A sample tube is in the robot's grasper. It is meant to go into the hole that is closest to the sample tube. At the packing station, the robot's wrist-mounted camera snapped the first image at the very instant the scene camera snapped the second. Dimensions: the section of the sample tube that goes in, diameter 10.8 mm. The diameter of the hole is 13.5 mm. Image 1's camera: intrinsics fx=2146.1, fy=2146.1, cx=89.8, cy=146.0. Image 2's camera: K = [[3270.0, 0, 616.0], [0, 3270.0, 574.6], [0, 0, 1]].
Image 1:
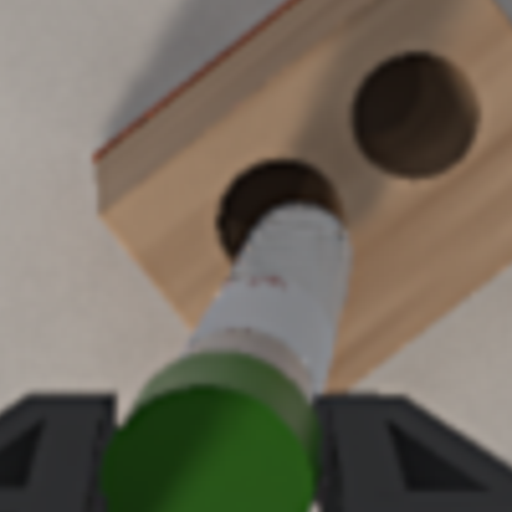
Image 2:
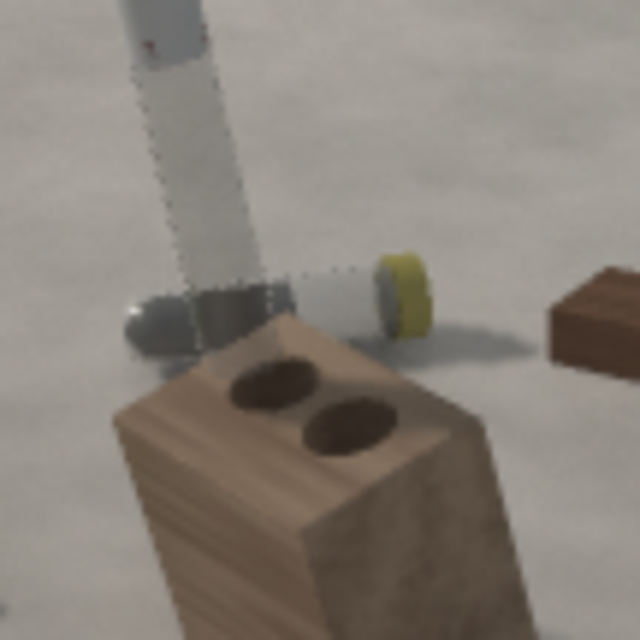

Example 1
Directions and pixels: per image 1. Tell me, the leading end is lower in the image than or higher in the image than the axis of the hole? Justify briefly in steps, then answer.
Leading end at (300, 257), hole at (280, 221)
Gap along the axis ≈ 5.2 mm
Pushed straight in, it lands at (296, 248)
Its miss has a component of 27.0 px toward the bottom of the picture
Scale that way ≈ 9.49 px/mm
Offset = 27.0 / 9.49 = 2.8 mm
Answer: Lower
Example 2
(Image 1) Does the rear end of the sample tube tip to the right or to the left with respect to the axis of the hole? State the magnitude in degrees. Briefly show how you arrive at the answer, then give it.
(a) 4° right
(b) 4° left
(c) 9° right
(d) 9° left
Leading end at (300, 257)
50 mm back along its center line: (261, 354)
If it were straight, that would be at (362, 367)
The difference has a component of 100.9 px to the left
At about 12.7 px/mm, that's 100.9 / 12.7 = 7.9 mm
Its rear end leans asin(7.9 / 50) = 9° that way, so its leading end points to the right
Answer: d
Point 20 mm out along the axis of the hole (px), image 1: (298, 254)
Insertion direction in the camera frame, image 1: [0.00, -0.12, 0.99]
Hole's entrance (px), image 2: (275, 384)
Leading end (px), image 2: (245, 363)
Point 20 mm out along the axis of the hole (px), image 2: (239, 263)
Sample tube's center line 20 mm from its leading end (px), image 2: (212, 230)
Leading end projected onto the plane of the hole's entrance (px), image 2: (254, 394)
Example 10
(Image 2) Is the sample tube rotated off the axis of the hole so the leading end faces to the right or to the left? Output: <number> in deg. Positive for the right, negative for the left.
-3
